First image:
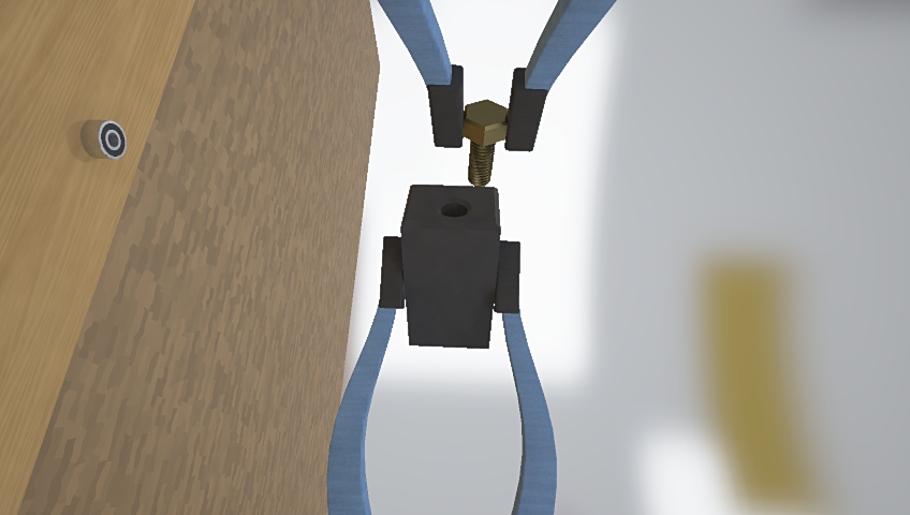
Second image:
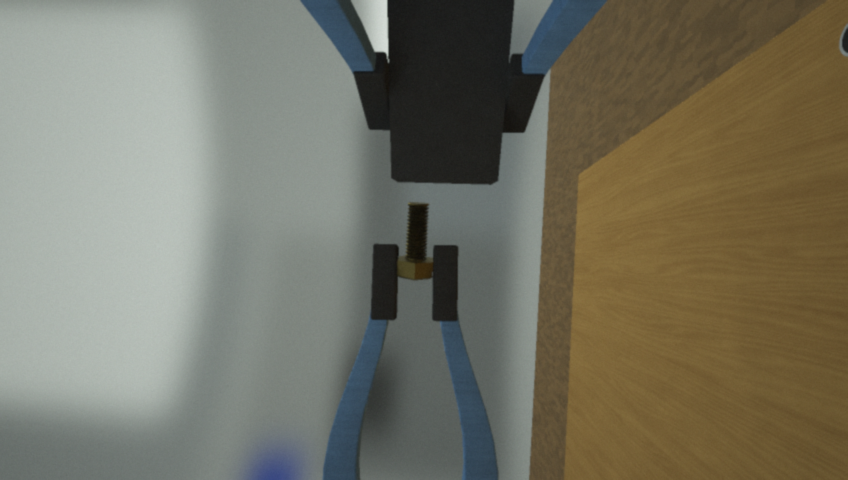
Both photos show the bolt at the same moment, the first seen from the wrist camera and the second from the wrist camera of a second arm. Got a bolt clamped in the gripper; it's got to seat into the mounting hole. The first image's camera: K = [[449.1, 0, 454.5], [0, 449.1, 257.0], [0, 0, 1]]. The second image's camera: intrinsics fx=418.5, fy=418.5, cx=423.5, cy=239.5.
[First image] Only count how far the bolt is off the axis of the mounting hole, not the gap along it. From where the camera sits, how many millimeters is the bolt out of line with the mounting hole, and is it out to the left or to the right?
8.1 mm, to the right

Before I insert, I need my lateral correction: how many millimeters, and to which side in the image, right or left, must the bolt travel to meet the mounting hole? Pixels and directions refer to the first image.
8.1 mm, left

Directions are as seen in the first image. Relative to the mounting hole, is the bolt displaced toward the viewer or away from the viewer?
Away from the viewer

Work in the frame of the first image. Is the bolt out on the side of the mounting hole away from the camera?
Yes

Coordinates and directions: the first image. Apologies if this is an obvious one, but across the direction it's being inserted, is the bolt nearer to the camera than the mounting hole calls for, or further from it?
further

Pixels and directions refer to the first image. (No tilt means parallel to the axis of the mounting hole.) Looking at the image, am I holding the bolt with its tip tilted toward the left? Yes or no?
Yes

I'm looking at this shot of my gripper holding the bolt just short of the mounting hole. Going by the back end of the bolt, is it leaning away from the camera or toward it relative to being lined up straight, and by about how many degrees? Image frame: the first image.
Toward the camera, 16°

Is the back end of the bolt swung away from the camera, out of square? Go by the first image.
No
